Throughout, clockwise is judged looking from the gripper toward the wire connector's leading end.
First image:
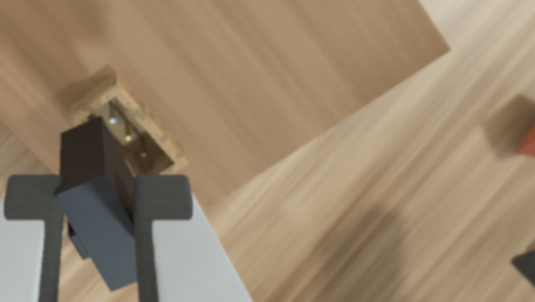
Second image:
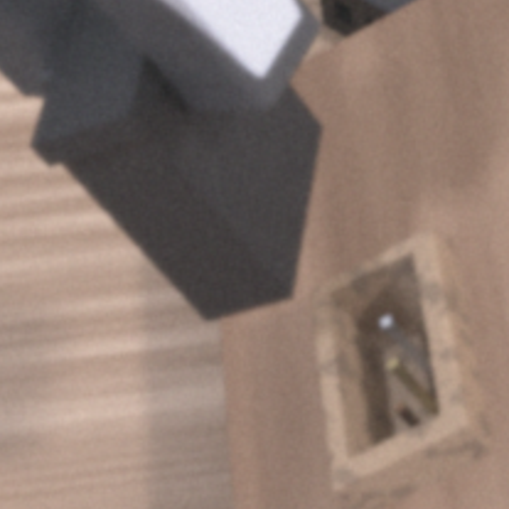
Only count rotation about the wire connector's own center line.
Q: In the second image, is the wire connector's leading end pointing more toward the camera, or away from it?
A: Away
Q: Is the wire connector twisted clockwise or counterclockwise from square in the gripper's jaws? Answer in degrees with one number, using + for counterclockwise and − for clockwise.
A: +25.4
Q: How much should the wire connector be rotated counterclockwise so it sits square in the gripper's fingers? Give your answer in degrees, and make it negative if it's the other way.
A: -25.4
